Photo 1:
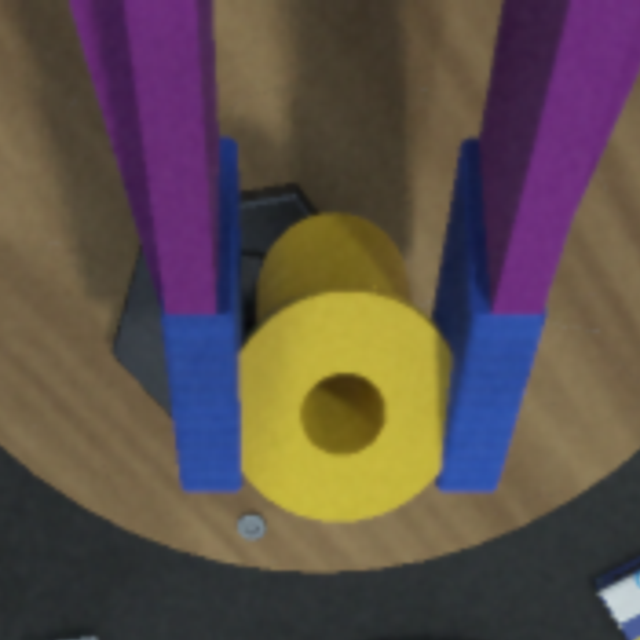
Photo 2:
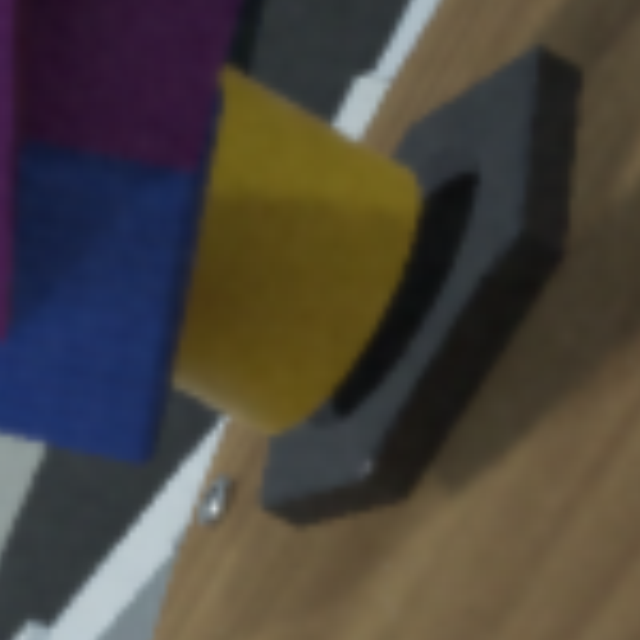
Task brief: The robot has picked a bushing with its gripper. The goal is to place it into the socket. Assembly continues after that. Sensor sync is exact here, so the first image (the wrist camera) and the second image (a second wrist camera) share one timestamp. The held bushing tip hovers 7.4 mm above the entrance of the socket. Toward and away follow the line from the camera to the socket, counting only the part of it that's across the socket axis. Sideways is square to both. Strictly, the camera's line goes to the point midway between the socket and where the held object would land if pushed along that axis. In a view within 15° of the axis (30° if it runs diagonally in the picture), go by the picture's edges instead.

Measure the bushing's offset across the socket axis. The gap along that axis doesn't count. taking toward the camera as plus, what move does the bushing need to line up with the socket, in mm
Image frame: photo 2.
-14 mm
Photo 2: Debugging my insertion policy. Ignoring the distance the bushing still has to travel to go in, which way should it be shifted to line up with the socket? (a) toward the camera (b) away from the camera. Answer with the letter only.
b
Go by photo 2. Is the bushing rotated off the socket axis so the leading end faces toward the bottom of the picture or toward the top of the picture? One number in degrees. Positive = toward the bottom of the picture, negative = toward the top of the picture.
1
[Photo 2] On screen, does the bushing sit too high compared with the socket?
No
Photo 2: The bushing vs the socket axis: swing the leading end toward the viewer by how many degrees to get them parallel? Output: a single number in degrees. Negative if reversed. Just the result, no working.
3
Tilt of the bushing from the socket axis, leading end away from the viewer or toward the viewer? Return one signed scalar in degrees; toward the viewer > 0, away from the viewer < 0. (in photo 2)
-3
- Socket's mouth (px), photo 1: (244, 335)
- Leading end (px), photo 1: (332, 295)
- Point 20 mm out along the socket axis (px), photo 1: (237, 417)
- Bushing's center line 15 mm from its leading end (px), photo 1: (337, 350)
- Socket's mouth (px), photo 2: (386, 288)
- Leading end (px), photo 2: (330, 302)
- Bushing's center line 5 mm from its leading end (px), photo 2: (265, 267)
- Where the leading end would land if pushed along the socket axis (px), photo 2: (426, 352)
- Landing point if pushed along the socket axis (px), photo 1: (332, 267)
